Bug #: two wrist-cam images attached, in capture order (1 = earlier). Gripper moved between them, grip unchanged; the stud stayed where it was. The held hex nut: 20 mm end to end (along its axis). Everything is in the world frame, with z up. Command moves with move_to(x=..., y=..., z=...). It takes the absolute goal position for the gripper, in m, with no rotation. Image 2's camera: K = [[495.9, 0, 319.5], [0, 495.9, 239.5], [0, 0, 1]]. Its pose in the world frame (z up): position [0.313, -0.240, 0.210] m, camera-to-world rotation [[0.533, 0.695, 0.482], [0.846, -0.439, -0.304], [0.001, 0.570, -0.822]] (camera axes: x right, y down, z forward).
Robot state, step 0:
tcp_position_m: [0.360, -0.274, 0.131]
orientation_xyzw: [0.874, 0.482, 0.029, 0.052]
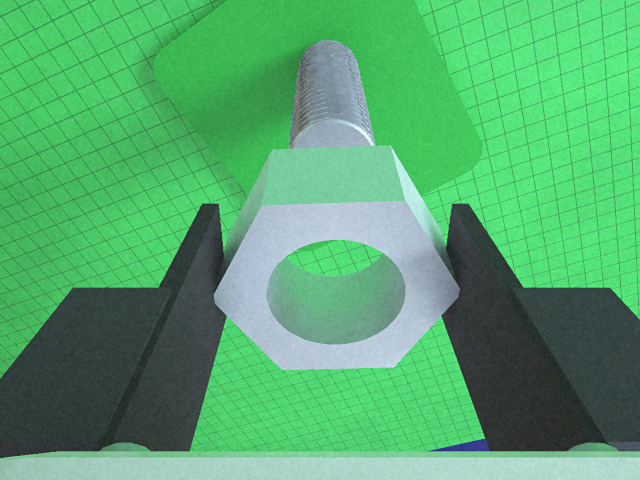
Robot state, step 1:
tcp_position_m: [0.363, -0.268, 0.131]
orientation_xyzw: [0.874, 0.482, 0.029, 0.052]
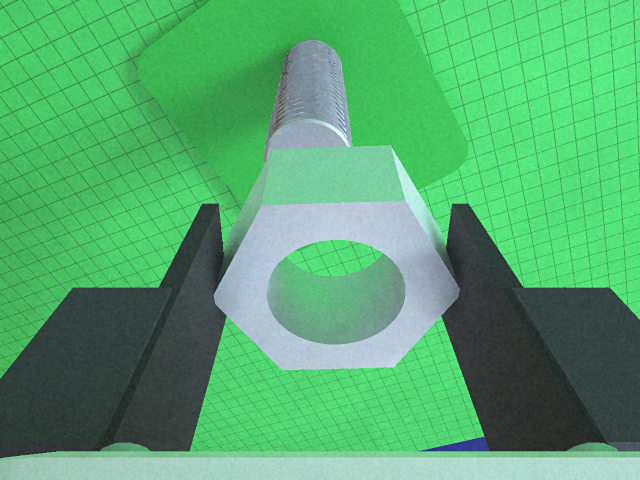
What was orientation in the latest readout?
[0.874, 0.482, 0.029, 0.052]

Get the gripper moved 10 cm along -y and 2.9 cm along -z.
move_to(x=0.363, y=-0.368, z=0.102)

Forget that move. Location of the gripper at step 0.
[0.360, -0.274, 0.131]
